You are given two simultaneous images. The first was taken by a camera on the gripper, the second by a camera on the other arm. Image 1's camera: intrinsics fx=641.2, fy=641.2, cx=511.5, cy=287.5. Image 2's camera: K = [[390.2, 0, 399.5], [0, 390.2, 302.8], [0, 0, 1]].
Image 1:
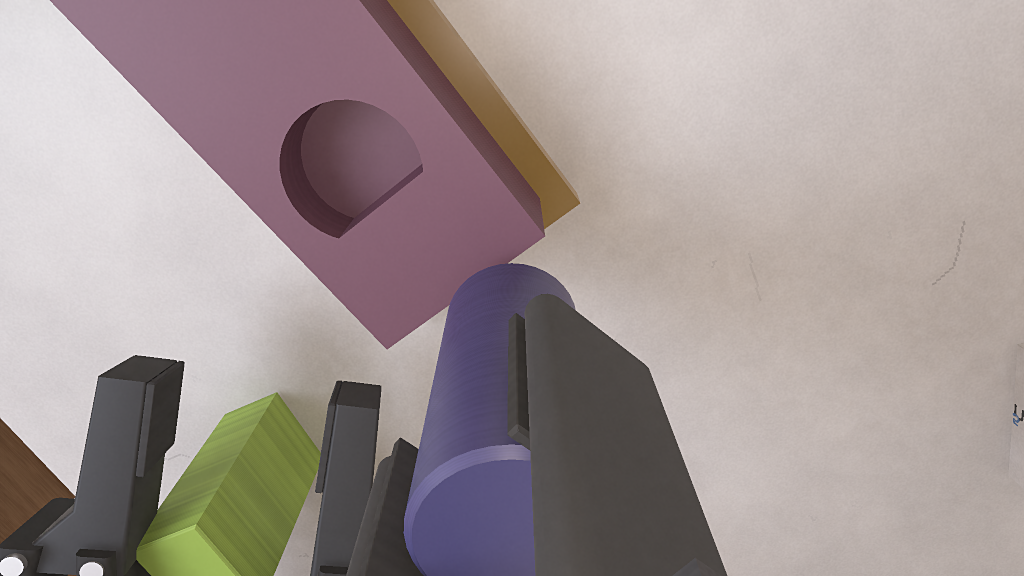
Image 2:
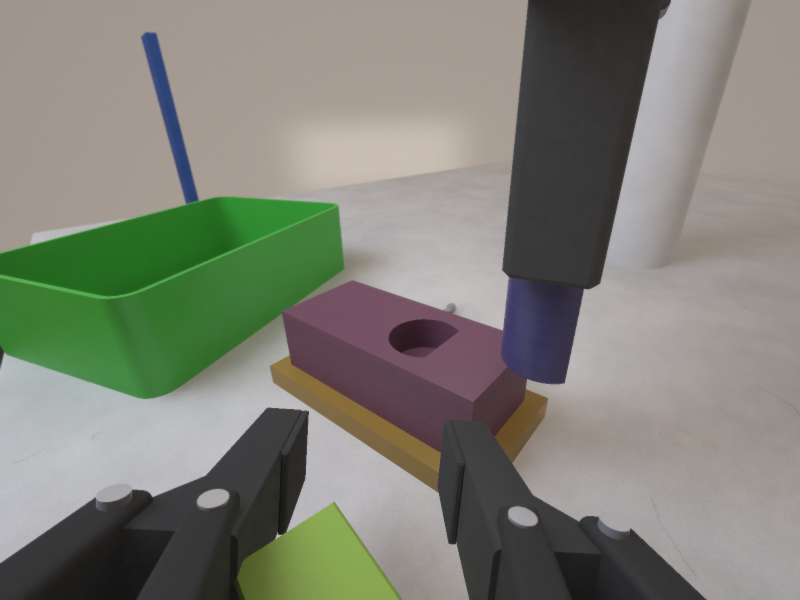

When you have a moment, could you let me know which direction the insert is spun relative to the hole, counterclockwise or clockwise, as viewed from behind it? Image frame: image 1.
Counterclockwise

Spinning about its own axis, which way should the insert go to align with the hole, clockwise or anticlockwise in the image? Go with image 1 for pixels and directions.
It should go clockwise.

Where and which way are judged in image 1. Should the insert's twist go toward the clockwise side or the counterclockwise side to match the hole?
clockwise

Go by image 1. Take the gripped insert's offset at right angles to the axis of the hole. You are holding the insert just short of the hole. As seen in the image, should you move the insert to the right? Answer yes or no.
No

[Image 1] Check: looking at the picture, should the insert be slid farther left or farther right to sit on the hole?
Farther left

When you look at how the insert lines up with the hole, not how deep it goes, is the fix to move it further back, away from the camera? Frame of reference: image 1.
No

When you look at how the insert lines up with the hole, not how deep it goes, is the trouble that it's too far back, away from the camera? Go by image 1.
Yes
